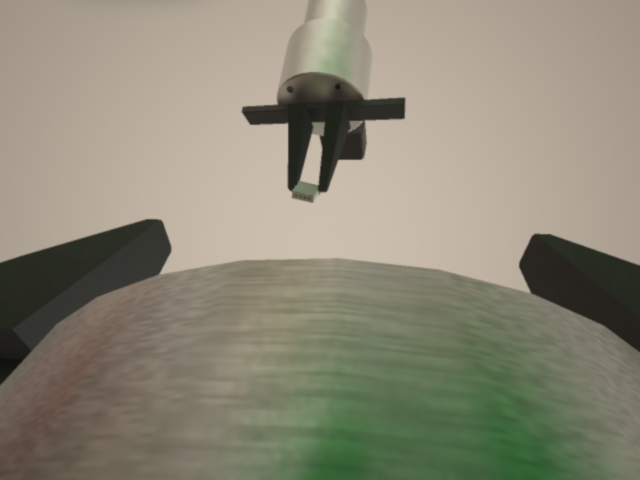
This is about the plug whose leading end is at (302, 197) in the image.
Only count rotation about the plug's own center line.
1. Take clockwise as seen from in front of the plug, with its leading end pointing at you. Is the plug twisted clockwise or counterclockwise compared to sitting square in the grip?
clockwise
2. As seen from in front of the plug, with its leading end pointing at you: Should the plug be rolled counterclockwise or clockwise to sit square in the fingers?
counterclockwise
